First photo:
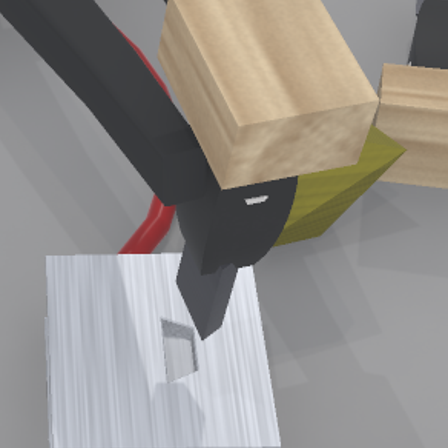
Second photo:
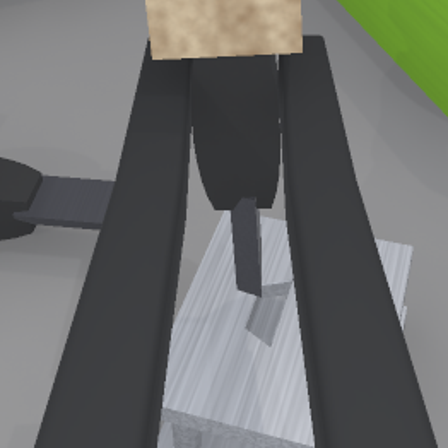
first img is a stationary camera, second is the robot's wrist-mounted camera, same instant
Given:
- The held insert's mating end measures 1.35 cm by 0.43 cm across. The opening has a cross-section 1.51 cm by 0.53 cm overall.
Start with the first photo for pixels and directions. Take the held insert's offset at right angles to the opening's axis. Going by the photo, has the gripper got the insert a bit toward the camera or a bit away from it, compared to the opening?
A bit away from the camera, 1 mm.
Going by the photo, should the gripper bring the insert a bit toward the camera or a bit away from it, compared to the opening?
A bit toward the camera, 1 mm.
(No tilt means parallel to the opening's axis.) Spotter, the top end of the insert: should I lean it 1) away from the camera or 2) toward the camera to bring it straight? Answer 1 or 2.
1
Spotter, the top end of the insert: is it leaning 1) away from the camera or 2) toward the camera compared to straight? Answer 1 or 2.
2
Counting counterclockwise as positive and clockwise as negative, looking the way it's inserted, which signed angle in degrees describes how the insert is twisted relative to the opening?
16.0°
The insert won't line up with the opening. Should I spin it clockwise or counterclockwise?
Spin it 16.0° clockwise.
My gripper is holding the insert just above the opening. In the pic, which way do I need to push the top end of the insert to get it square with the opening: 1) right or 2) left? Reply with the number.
2
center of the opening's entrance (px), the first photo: (179,348)
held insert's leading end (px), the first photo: (199,310)
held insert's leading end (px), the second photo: (249,272)
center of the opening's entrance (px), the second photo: (267,308)
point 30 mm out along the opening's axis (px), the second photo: (265,182)
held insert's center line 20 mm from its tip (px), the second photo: (242,177)
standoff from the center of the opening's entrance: 9 mm
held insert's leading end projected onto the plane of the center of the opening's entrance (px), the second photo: (250,308)
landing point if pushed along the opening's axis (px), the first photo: (195,345)
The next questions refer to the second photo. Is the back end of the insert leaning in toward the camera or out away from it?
away
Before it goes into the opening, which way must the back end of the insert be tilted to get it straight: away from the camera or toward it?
The back end must be tilted 6.8° toward the camera.
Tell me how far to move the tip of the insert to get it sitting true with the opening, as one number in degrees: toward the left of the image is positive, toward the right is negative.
2.3°
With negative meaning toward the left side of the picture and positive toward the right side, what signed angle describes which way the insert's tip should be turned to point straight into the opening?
-2.3°
